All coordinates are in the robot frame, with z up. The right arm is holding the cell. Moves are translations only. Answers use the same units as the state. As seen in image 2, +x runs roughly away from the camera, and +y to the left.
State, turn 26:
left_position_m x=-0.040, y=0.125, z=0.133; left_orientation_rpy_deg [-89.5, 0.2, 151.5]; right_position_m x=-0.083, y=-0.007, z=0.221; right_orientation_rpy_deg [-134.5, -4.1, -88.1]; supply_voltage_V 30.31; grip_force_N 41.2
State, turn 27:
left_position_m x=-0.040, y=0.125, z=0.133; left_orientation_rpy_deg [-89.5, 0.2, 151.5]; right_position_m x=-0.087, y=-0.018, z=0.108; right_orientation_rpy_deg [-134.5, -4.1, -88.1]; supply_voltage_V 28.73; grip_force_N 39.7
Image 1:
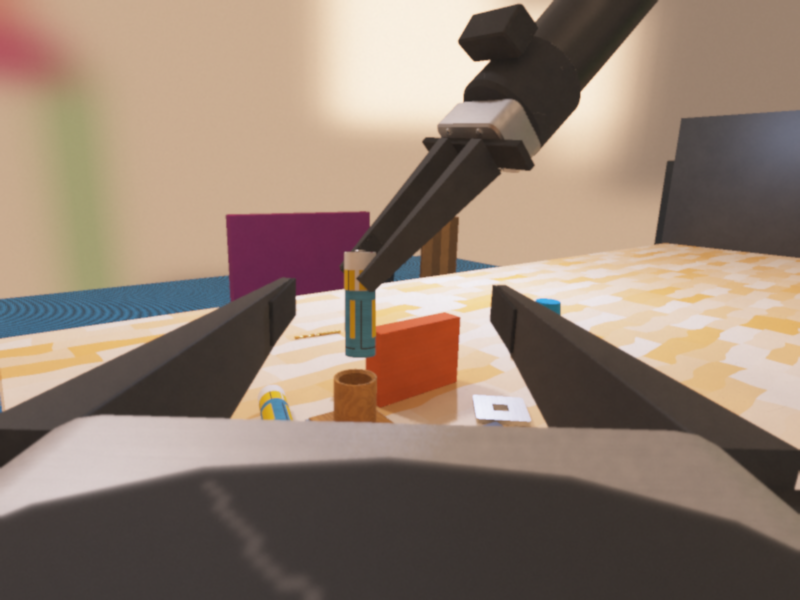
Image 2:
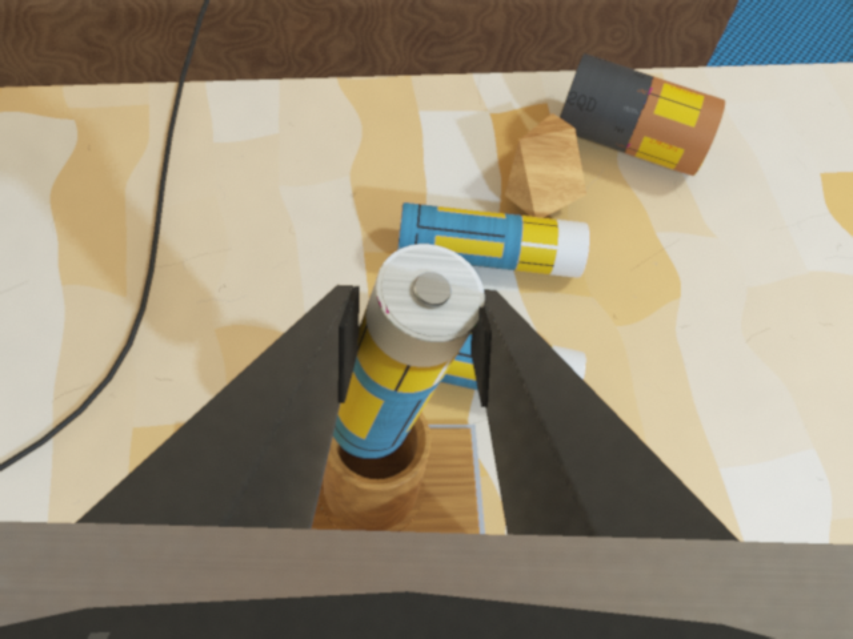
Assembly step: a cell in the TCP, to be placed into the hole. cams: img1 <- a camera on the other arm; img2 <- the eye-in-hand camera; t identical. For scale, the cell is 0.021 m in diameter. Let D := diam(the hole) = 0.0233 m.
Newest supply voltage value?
28.73 V

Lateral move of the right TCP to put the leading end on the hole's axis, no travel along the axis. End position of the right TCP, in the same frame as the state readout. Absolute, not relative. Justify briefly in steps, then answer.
Now at x=-0.087, y=-0.018, z=0.108
Move by x=0.002, y=-0.003, z=0.000
x: -0.087 + 0.002 = -0.085
y: -0.018 - 0.003 = -0.021
z: 0.108 + 0.000 = 0.108
Answer: x=-0.085, y=-0.021, z=0.108
